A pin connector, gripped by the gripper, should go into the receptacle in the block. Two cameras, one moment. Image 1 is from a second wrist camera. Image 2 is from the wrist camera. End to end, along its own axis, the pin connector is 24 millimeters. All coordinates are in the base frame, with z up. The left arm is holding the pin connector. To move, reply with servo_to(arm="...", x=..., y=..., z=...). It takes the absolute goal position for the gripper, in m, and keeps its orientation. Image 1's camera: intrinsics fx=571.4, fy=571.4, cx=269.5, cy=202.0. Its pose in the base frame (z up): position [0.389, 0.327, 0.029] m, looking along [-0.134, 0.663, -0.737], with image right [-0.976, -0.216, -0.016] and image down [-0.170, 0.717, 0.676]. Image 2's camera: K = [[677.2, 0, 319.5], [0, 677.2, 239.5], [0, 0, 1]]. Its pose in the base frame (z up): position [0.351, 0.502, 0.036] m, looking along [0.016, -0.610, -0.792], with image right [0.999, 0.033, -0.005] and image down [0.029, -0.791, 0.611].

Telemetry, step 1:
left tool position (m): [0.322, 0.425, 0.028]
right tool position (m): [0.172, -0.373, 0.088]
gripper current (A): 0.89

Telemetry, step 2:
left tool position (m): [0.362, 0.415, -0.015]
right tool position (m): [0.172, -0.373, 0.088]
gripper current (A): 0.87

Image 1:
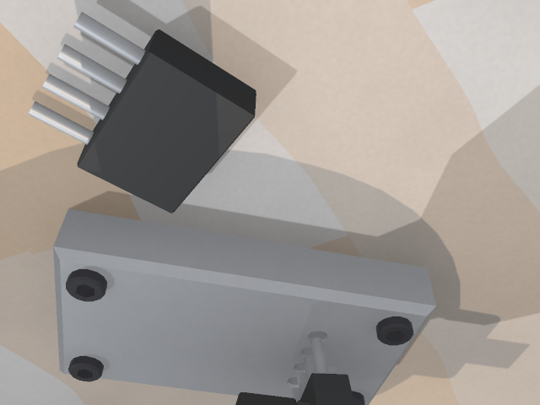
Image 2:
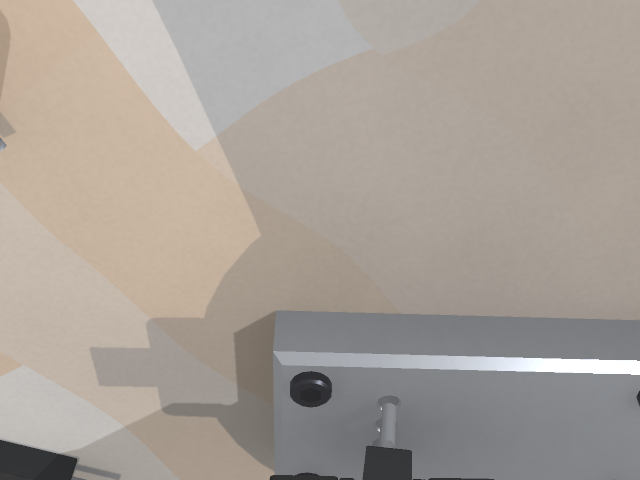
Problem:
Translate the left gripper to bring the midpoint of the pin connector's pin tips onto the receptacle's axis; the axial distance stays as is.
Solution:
servo_to(arm="left", x=0.362, y=0.414, z=-0.015)
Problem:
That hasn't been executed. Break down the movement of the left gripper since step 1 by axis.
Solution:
[0.040, -0.010, -0.043]
